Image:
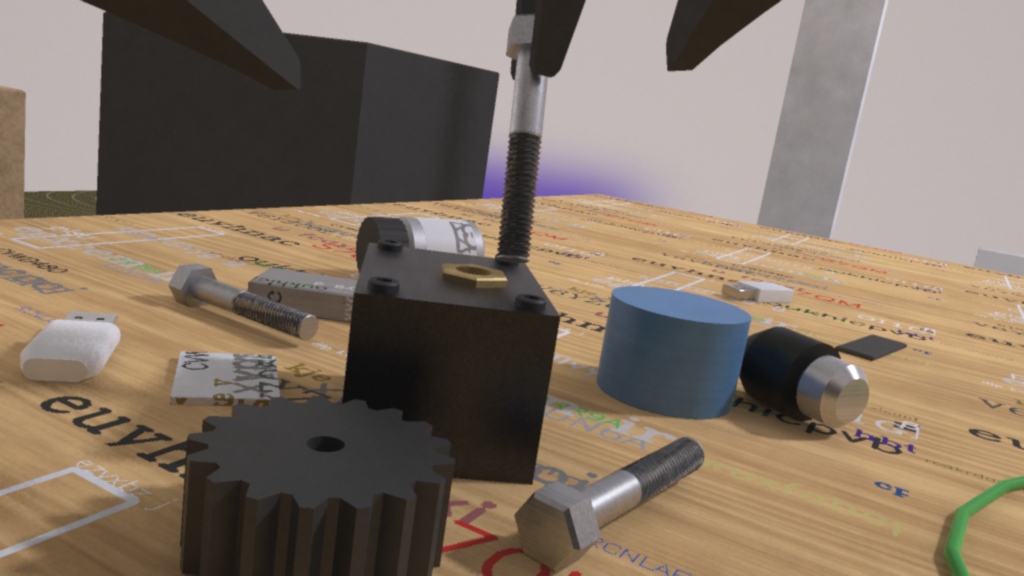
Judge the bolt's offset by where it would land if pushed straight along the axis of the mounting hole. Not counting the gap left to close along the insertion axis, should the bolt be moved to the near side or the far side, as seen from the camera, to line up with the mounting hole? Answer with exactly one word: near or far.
near

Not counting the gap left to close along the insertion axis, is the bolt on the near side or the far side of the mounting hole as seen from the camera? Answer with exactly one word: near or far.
far

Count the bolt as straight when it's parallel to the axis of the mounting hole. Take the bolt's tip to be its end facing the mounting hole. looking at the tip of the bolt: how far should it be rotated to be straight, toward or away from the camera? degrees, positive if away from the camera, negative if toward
+19°

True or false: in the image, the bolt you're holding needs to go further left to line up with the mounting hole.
True

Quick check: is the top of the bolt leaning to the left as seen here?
Yes.

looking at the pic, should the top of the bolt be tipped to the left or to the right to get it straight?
right

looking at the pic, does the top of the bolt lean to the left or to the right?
left
